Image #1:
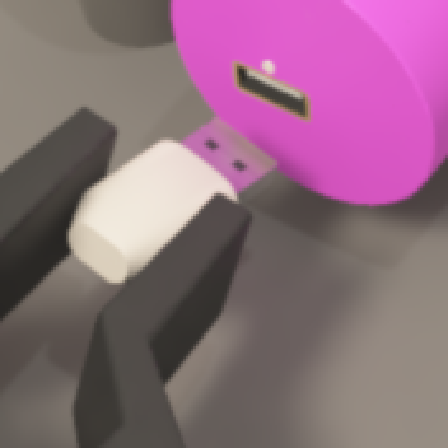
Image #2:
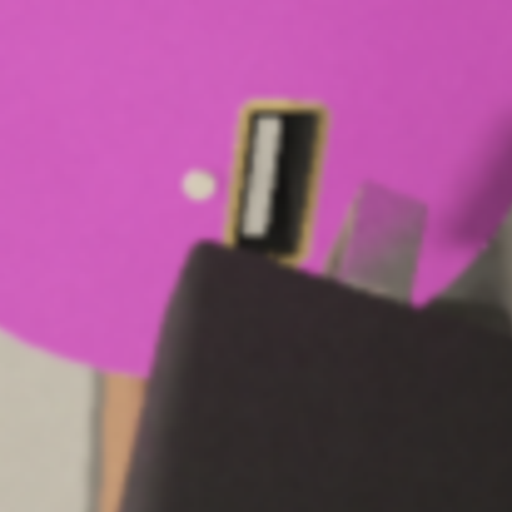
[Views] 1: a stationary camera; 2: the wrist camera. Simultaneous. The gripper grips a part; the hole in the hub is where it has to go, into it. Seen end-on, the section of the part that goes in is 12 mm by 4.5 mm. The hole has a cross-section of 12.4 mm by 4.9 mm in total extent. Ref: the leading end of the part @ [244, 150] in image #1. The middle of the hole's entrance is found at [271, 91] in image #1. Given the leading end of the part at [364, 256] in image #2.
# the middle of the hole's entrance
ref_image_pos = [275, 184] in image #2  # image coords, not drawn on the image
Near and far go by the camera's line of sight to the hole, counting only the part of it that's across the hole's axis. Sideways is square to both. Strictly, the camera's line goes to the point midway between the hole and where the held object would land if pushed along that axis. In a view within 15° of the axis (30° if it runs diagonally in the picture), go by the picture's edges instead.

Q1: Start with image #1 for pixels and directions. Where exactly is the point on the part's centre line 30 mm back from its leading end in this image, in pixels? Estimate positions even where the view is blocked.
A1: [119, 238]
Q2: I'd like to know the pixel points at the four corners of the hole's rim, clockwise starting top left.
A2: [236, 63], [305, 95], [307, 118], [238, 86]
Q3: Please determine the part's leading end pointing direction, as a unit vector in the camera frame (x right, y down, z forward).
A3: [0.55, -0.52, 0.66]
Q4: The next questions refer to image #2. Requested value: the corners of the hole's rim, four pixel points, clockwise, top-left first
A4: [250, 107], [321, 110], [299, 257], [230, 256]
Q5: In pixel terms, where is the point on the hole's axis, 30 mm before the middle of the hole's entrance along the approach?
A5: [331, 510]
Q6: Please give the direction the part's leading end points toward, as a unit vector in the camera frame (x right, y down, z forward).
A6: [0.11, -0.46, 0.88]
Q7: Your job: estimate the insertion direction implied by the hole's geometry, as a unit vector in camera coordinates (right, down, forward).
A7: [-0.17, -0.46, 0.87]
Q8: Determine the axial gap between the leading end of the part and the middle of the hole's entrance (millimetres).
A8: 8.2 mm
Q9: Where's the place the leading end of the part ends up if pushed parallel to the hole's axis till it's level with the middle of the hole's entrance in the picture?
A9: [347, 183]
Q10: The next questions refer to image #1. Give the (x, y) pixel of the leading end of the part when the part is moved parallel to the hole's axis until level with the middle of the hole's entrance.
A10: [275, 115]
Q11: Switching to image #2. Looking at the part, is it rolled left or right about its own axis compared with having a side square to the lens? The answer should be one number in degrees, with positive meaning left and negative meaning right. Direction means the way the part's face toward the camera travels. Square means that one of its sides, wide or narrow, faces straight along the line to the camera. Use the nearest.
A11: -11
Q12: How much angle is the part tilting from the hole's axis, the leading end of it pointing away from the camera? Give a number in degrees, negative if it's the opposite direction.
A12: 3
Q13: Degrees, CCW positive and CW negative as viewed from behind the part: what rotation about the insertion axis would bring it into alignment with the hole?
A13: 13°
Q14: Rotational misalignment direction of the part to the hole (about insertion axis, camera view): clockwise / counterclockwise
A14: clockwise
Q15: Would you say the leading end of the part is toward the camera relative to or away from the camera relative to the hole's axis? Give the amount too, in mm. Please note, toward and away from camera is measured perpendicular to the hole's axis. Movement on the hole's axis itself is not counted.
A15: away, 1.2 mm
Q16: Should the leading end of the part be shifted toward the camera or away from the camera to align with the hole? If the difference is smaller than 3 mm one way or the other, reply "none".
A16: none
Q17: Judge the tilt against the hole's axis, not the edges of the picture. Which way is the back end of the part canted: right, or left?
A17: It's canted left.
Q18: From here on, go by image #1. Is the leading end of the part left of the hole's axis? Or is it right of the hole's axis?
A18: right
